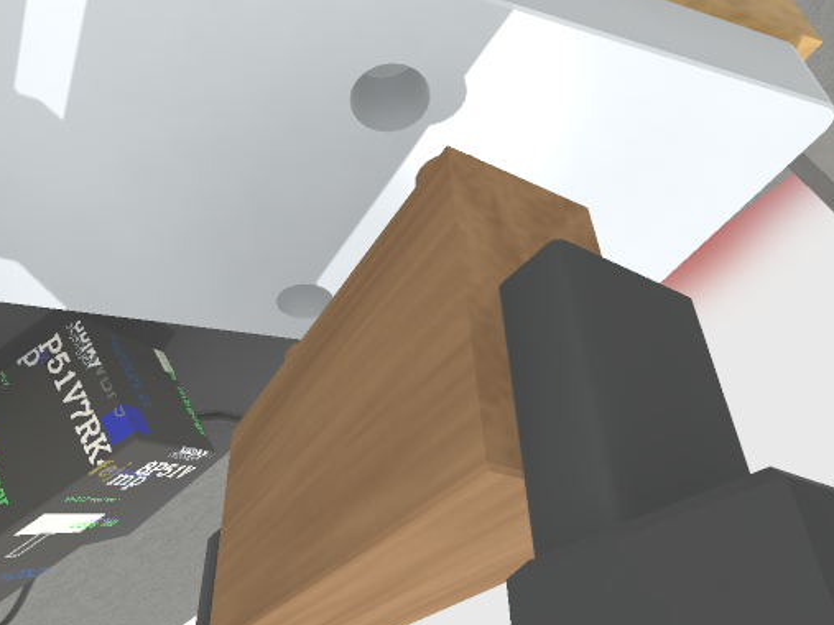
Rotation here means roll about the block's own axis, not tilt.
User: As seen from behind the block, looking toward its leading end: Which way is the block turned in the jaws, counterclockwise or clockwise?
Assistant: counterclockwise
